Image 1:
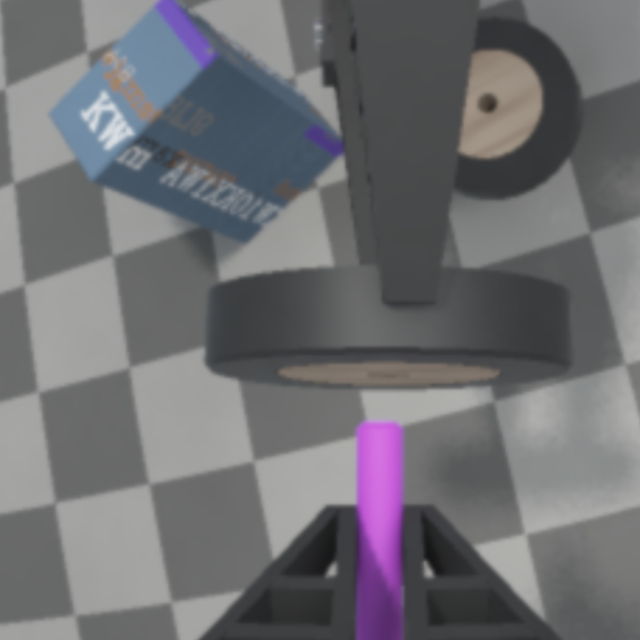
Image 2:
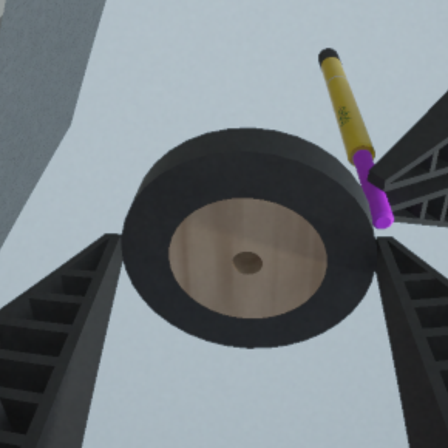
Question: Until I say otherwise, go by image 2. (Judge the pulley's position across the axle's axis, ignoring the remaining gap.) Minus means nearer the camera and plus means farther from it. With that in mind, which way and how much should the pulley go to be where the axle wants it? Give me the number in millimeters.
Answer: +8.9 mm
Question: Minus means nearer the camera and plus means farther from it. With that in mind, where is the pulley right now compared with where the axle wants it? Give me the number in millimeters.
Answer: -8.9 mm
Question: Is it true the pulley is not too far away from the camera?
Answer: Yes
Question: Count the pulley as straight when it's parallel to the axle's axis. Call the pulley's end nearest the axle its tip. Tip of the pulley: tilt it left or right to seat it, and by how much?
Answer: Left by 4°
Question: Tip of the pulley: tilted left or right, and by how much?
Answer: Right by 4°
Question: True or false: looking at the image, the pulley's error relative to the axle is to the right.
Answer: False
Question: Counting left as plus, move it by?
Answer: -31.5 mm
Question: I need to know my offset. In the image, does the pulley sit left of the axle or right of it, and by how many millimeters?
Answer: Left of it, 31.5 mm
